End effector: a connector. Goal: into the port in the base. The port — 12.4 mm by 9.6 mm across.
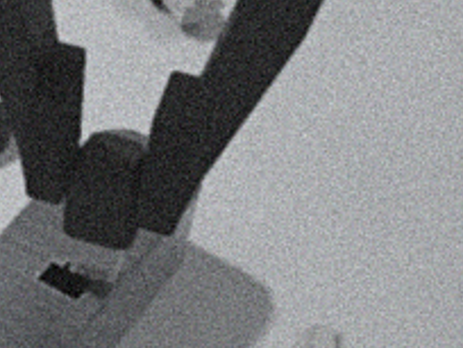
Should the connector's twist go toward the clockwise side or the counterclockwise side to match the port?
clockwise
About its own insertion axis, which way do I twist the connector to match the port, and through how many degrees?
Clockwise, through 14 degrees.
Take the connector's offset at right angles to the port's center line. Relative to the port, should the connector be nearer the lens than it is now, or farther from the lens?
Nearer
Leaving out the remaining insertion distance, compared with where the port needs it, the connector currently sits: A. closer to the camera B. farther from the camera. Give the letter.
B
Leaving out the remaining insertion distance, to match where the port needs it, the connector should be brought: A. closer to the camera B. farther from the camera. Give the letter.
A
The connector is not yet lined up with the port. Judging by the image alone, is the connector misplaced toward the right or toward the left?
Toward the right
